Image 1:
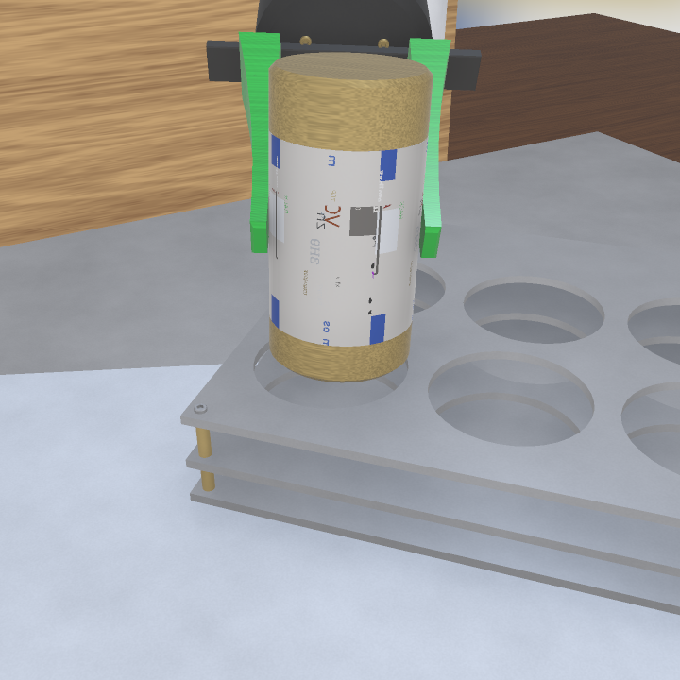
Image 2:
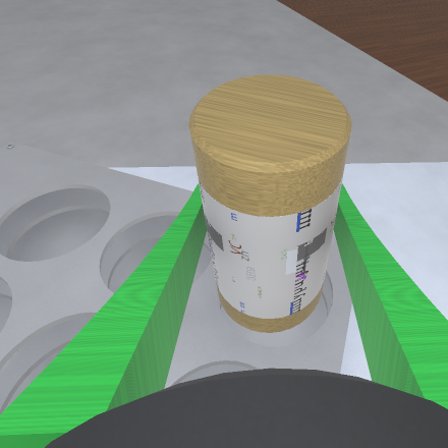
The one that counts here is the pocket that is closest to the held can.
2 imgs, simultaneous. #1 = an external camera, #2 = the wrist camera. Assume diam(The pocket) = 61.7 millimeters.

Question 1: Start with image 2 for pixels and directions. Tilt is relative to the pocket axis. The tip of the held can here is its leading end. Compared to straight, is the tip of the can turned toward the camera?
No
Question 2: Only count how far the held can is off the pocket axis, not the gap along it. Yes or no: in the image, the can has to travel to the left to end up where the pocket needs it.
No
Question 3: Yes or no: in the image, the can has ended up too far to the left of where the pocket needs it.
Yes
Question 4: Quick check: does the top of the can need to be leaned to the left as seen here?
No.
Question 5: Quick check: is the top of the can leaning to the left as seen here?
Yes.
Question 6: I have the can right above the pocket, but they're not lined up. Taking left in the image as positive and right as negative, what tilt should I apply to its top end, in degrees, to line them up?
-2°
